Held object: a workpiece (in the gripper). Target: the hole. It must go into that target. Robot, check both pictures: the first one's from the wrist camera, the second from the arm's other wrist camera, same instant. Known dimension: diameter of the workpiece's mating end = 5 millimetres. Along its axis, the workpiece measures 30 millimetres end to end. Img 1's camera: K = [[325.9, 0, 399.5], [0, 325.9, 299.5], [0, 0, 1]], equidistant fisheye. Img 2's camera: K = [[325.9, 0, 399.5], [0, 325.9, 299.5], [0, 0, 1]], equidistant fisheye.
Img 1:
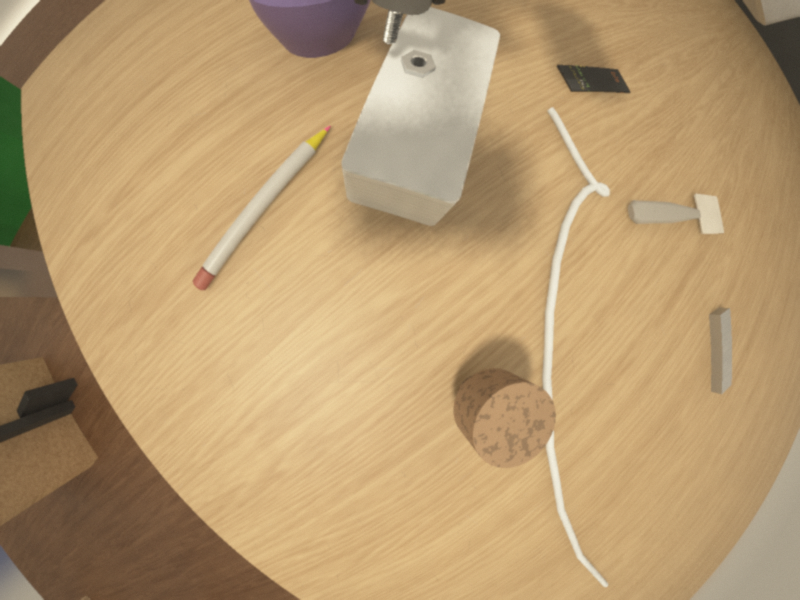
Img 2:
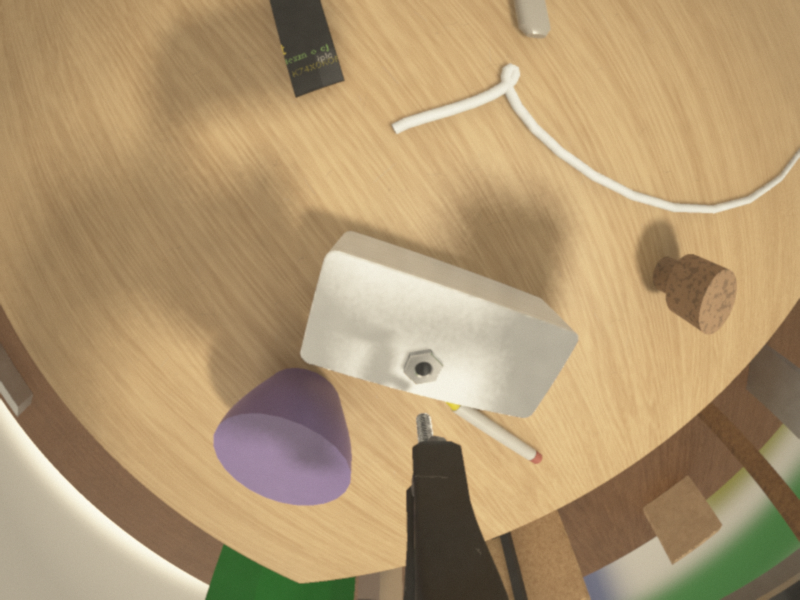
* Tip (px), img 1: [389, 40]
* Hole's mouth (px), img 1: [418, 61]
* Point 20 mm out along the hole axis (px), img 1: [427, 26]
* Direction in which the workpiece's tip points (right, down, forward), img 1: [-0.16, 0.00, 0.99]
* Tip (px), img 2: [423, 418]
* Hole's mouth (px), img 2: [423, 369]
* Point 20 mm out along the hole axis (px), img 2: [428, 407]
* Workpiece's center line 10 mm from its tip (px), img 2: [425, 437]
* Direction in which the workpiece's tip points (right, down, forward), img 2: [-0.02, -0.32, 0.95]
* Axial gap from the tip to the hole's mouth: 11.4 mm
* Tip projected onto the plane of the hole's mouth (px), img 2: [420, 397]
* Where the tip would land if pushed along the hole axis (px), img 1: [387, 59]

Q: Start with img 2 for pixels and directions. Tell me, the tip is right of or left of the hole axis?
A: Left

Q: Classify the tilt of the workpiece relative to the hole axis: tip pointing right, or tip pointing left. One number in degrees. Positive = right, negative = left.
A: -0.5

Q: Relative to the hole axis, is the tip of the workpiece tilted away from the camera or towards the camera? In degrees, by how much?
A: Away, 3.0°

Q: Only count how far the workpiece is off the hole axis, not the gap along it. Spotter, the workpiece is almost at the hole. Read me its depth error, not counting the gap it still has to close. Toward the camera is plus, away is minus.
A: -12.1 mm

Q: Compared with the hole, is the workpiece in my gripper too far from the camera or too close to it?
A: It's too far from the camera.
